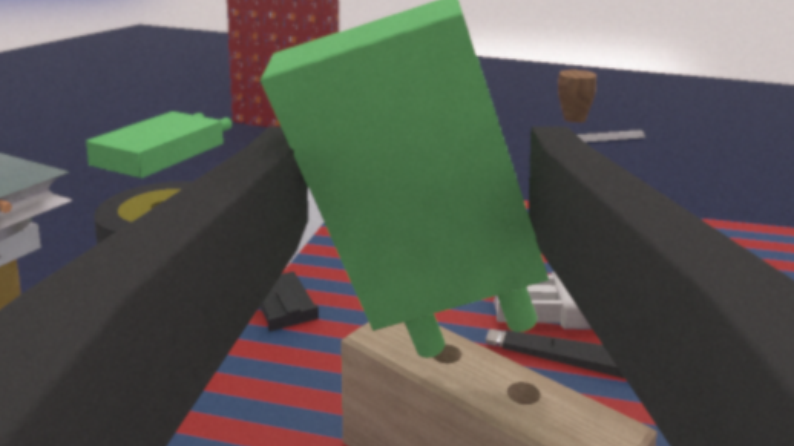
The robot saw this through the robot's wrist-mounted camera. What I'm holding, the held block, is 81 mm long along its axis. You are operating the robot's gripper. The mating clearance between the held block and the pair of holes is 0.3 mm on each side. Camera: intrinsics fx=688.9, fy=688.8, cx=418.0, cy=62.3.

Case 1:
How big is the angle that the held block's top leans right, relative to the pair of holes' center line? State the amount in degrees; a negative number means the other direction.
-18

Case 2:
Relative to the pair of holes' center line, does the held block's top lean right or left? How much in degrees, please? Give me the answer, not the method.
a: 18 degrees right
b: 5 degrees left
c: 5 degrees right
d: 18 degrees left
d

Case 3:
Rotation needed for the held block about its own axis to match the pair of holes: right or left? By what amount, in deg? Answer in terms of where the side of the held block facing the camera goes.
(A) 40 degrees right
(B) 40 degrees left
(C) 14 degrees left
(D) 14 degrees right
B

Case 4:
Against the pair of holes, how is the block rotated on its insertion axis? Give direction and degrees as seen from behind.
Anticlockwise 40°

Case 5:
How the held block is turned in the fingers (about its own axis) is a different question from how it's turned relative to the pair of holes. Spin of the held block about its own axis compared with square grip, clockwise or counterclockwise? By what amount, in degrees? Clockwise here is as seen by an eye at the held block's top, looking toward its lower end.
2 degrees counterclockwise

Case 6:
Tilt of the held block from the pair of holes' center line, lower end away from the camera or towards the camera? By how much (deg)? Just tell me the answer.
10 degrees away

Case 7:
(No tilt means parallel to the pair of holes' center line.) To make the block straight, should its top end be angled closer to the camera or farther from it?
It should be angled farther from the camera.

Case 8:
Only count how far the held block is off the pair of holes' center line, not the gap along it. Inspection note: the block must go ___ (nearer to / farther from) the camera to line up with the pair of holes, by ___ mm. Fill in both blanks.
Farther from, 3 mm

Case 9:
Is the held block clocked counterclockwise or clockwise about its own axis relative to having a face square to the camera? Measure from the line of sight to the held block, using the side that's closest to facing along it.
Clockwise

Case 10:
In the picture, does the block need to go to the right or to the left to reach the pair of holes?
It needs to go to the right.

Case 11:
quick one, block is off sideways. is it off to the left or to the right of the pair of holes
to the left

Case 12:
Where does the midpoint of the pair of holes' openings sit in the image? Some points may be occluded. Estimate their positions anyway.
(483, 372)

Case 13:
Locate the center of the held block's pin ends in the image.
(476, 335)

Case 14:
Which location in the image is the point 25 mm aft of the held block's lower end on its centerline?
(445, 253)

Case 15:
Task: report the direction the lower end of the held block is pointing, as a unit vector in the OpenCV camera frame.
[0.32, 0.89, 0.33]

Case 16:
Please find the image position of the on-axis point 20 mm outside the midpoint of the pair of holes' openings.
(486, 300)

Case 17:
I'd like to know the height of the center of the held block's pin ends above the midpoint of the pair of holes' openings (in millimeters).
12

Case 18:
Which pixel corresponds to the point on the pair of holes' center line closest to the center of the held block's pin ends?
(485, 329)

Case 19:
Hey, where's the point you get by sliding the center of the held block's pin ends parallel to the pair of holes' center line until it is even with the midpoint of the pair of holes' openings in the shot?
(475, 379)
